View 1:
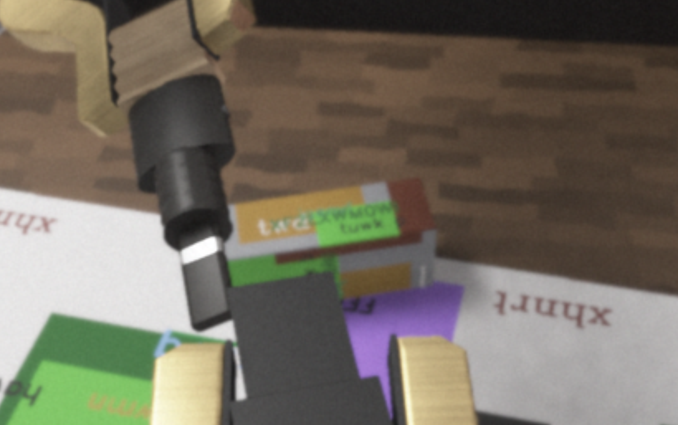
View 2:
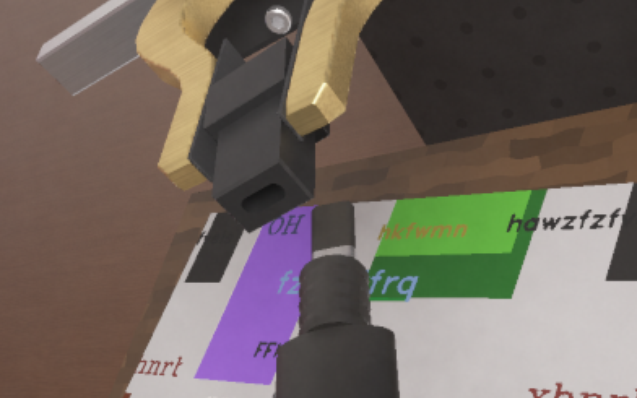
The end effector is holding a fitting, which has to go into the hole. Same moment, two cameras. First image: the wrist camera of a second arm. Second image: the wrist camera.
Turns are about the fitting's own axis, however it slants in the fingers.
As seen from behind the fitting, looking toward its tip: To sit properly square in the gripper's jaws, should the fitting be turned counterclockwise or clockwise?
Clockwise
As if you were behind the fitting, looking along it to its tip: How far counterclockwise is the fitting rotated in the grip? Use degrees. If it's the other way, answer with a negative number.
14
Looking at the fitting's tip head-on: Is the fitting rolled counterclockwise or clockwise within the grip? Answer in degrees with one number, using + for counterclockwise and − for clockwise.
-14
